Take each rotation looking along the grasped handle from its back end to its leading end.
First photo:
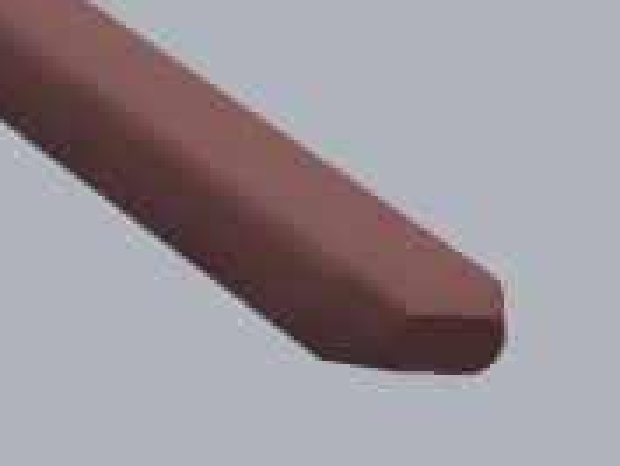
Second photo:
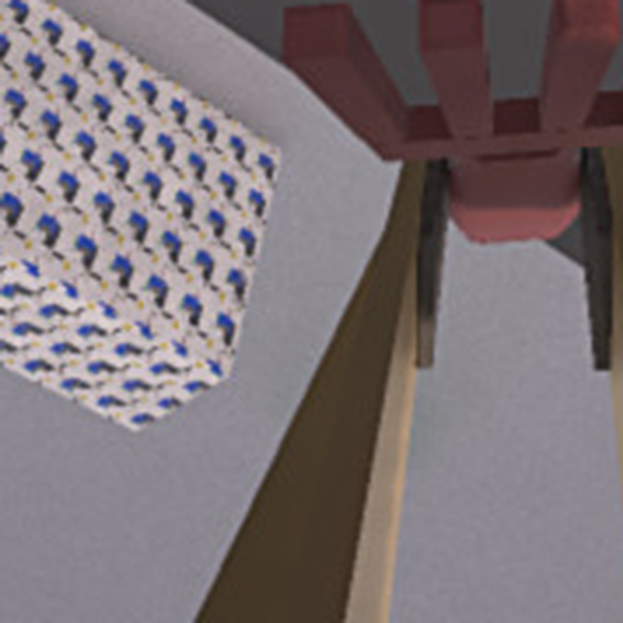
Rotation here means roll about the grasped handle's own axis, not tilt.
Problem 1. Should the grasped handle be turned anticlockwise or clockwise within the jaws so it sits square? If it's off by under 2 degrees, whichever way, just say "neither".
Clockwise
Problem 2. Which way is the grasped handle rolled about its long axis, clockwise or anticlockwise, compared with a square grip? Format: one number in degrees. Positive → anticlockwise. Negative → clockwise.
4.6
